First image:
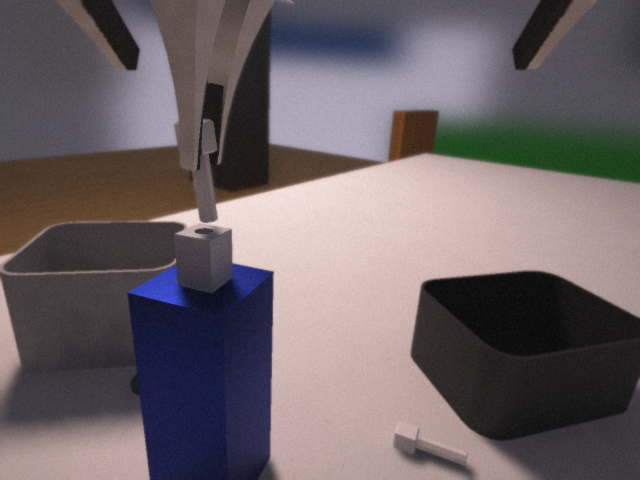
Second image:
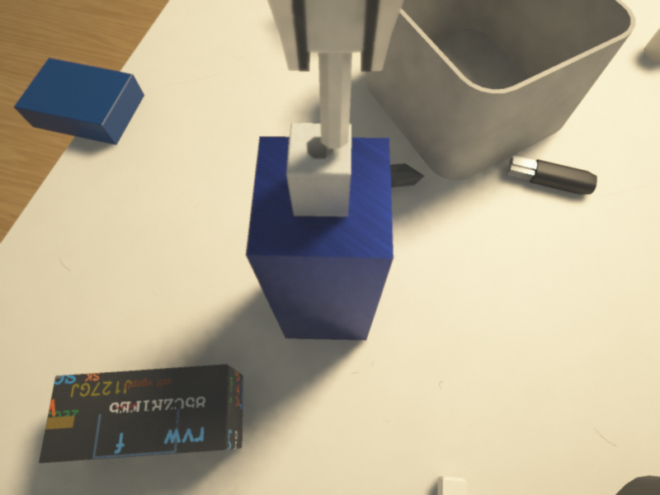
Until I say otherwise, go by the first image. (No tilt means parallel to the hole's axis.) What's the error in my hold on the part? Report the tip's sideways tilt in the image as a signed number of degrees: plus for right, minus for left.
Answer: 6°
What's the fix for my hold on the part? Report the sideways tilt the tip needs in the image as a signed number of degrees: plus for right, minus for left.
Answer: -6°
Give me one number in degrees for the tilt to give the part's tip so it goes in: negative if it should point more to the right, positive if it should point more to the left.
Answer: +6°
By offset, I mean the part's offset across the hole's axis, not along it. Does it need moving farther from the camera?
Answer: No.
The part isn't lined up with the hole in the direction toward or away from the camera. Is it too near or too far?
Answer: Too far
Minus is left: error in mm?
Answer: 2.4 mm
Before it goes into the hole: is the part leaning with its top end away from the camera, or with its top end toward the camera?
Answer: away
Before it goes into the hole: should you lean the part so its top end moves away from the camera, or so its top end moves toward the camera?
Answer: toward
